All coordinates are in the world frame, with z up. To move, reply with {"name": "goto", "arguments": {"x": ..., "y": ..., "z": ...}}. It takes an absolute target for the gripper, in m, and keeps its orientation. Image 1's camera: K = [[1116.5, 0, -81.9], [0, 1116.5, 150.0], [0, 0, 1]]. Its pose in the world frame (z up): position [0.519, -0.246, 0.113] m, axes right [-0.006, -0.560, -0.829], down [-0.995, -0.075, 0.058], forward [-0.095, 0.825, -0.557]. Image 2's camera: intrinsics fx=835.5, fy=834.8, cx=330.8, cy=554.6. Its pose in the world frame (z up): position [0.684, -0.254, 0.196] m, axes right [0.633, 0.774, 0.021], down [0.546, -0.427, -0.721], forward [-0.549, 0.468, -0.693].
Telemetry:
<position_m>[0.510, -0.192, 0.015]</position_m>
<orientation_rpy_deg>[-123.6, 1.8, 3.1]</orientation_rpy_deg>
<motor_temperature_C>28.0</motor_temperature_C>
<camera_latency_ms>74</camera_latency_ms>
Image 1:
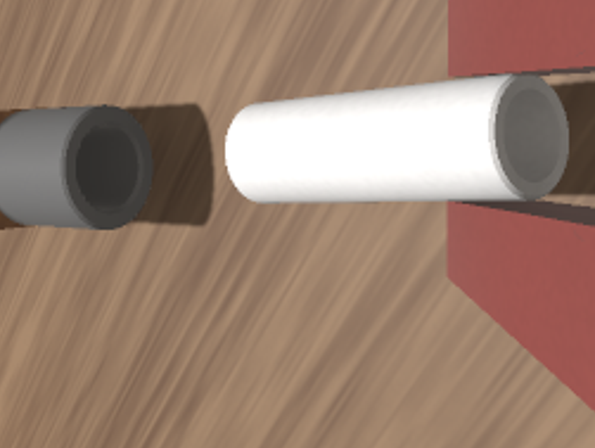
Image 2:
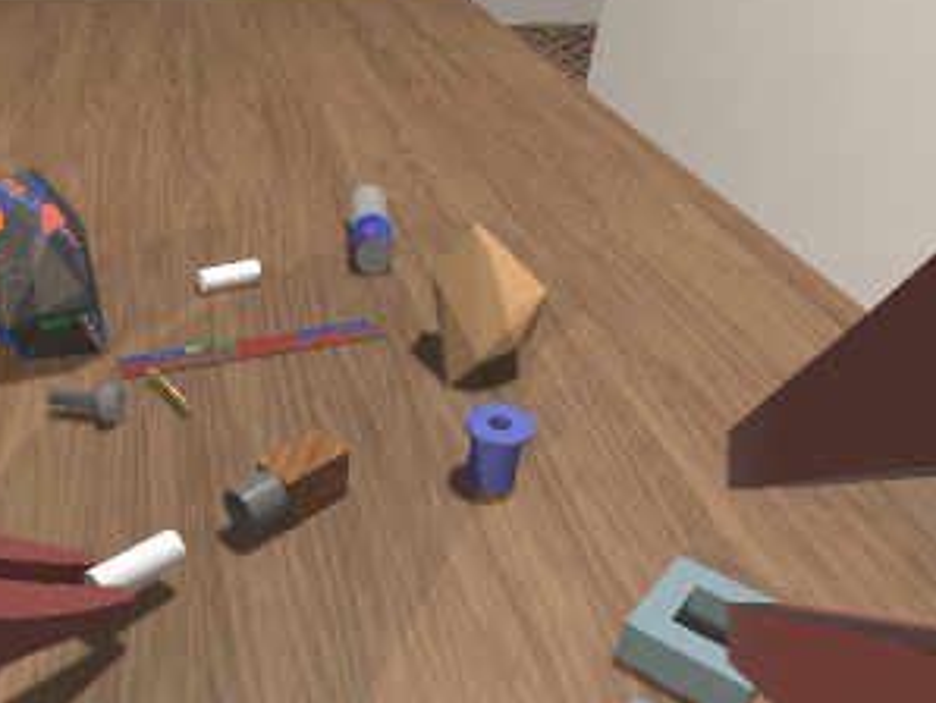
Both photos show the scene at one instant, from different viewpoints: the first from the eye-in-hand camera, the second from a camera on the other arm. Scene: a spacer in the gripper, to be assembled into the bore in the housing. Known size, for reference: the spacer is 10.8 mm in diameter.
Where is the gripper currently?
[0.510, -0.192, 0.015]

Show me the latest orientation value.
[-123.6, 1.8, 3.1]
